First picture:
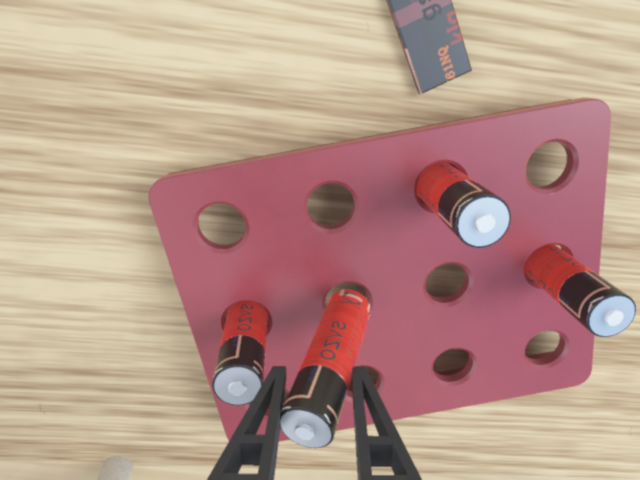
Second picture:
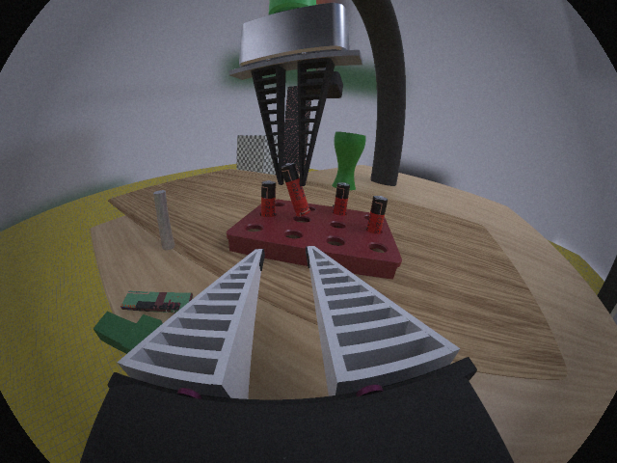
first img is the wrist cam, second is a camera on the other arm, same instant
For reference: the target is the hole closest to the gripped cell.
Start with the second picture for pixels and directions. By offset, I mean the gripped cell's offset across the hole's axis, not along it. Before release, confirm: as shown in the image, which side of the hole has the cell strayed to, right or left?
Right
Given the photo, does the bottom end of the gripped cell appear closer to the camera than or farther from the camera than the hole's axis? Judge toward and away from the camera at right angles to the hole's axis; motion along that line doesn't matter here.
Farther
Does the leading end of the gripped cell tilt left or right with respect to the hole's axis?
Right
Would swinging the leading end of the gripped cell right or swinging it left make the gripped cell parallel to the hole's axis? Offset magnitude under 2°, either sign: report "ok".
Left
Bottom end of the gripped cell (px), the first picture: (349, 306)
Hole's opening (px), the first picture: (347, 303)
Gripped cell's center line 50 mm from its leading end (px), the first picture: (305, 429)
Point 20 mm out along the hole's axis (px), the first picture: (356, 336)
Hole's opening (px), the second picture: (302, 219)
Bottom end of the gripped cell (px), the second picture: (303, 213)
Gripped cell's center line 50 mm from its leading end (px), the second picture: (287, 164)
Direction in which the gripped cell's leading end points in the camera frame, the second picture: [0.28, 0.87, 0.41]
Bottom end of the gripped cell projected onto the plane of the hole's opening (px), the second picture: (302, 218)
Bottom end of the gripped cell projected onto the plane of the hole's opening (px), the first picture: (347, 298)
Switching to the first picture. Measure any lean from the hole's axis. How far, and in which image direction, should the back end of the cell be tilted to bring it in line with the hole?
21° to the right
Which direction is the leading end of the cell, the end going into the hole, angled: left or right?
right
